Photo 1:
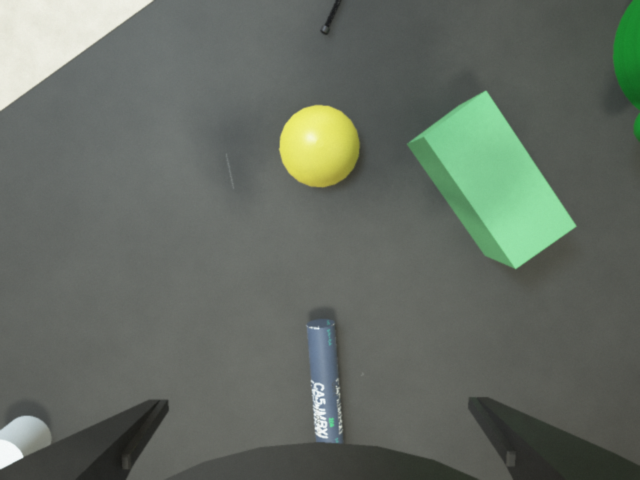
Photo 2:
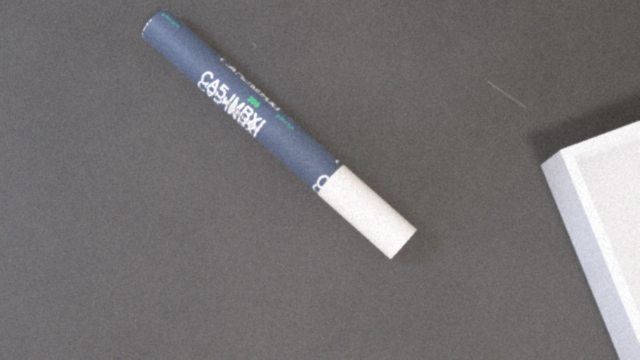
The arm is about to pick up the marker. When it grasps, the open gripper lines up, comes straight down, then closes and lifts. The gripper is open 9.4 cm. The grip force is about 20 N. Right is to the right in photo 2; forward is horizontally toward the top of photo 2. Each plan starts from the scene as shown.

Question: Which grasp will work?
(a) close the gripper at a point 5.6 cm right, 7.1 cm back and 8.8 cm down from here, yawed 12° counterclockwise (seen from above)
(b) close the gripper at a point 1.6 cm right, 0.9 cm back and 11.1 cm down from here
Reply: (b)

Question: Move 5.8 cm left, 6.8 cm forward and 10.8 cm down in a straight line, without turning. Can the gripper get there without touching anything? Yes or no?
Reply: No

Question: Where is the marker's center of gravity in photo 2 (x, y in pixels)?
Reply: [278, 132]
